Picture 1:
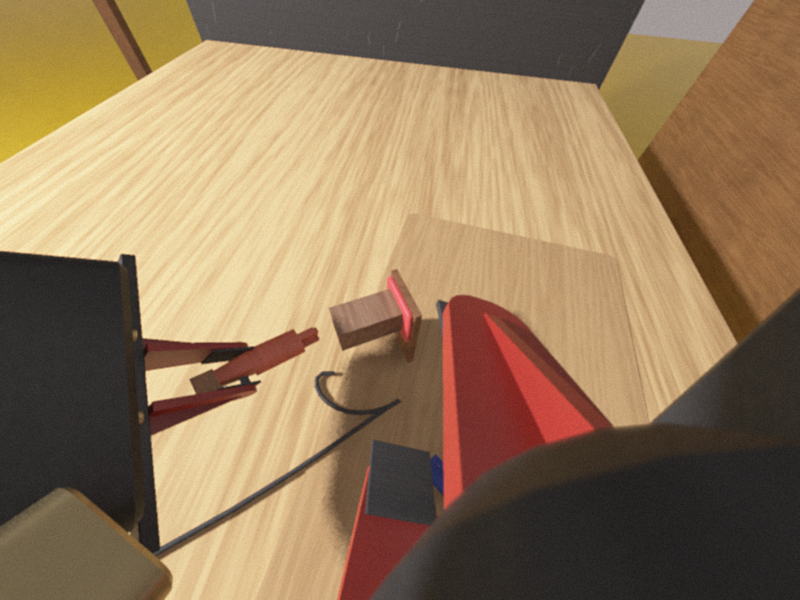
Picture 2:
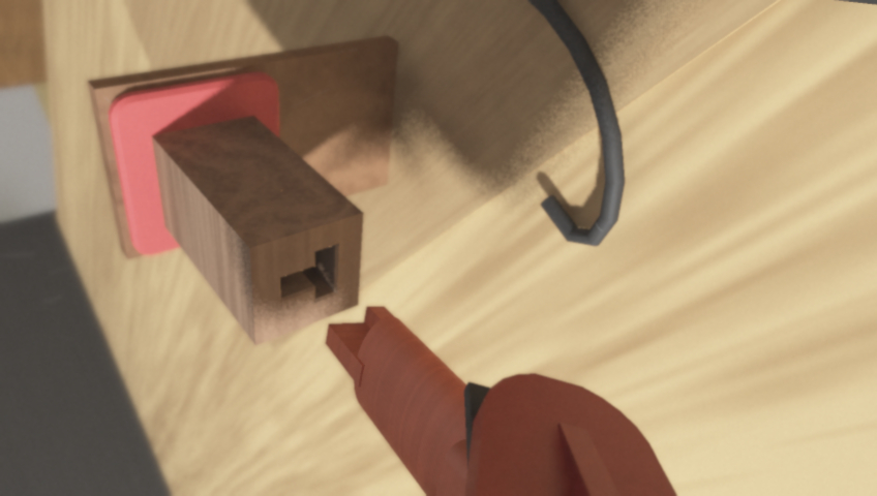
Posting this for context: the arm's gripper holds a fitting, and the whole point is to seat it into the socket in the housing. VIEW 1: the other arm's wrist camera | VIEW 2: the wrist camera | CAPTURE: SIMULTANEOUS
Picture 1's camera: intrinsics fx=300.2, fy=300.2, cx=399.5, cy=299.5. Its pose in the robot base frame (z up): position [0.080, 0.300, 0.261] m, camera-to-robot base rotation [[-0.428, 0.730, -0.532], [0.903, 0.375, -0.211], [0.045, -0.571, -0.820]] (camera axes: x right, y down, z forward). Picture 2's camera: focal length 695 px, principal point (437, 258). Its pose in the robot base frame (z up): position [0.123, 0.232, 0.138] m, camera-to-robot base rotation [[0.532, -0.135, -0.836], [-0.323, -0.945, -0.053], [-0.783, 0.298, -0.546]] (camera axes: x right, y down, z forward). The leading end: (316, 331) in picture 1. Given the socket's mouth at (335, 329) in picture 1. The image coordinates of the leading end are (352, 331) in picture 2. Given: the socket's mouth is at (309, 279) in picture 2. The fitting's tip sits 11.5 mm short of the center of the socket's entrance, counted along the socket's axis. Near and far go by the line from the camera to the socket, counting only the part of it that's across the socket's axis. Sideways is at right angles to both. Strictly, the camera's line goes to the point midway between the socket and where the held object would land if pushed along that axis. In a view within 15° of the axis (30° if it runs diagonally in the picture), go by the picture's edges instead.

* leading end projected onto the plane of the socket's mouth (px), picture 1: (334, 326)
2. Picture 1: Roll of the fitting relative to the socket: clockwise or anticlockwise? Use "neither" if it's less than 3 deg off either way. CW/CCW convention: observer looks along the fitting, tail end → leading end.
clockwise
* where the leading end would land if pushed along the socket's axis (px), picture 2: (317, 293)
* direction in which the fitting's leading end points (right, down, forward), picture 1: [0.77, -0.38, 0.52]
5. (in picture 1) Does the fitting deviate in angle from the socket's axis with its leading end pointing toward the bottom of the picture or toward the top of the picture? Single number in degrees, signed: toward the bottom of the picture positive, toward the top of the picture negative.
-7
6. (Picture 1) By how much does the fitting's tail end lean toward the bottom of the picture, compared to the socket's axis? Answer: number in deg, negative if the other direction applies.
7
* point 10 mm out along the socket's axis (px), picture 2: (339, 312)
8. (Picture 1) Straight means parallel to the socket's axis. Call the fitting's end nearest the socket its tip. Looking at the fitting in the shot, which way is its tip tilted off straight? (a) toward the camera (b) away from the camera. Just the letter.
b
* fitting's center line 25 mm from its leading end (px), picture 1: (278, 349)
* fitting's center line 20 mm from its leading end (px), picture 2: (403, 390)
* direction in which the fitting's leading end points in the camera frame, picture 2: [-0.48, -0.35, 0.81]
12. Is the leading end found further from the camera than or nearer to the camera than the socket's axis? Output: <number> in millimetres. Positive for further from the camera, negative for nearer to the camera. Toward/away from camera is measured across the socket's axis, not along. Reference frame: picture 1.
4
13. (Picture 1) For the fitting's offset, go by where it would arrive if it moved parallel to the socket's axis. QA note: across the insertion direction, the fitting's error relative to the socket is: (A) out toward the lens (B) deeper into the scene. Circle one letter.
B
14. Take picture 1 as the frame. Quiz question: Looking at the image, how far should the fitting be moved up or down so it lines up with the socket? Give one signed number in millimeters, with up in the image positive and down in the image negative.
-3 mm
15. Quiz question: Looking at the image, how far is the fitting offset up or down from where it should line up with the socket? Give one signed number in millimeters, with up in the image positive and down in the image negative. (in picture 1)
+3 mm
